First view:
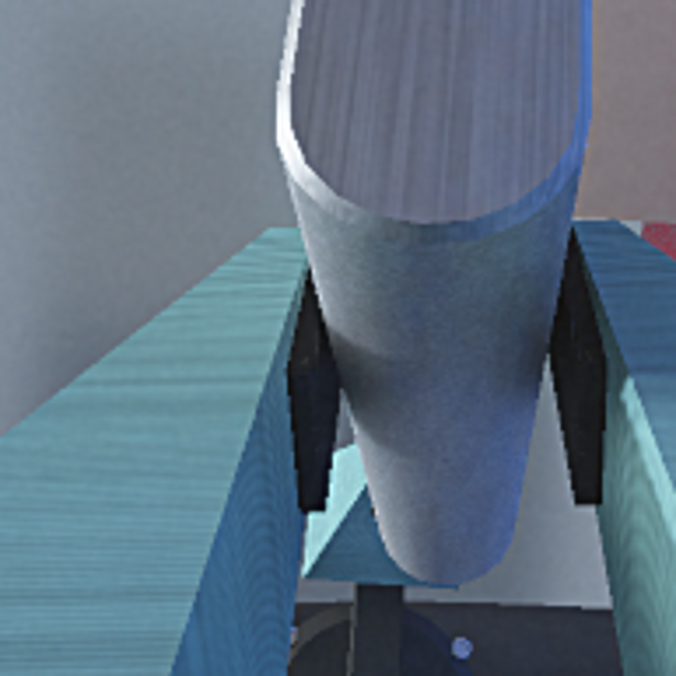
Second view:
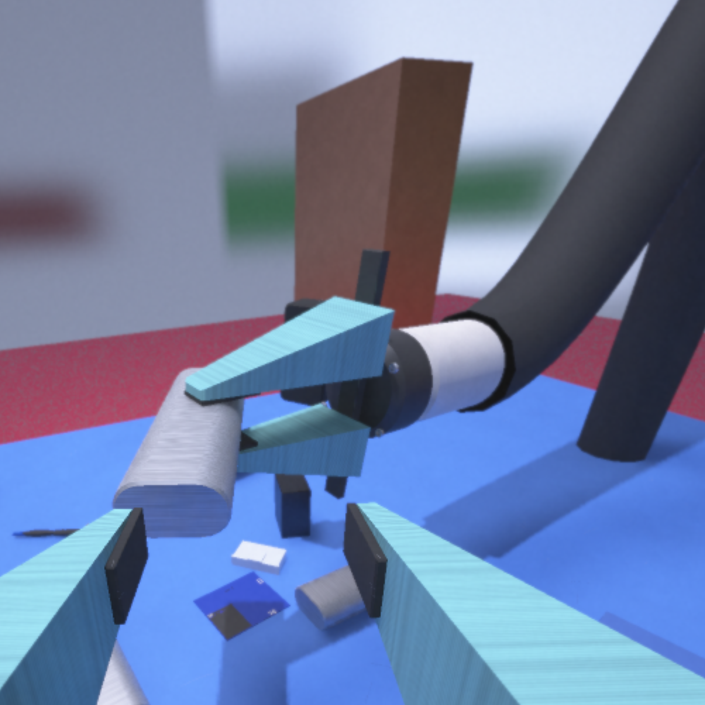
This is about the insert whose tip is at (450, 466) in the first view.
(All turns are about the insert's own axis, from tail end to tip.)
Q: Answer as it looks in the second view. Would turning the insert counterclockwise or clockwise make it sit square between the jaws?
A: clockwise
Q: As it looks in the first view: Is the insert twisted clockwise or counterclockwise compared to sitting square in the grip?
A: clockwise
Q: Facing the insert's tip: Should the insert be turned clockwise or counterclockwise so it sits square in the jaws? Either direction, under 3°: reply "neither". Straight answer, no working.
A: clockwise
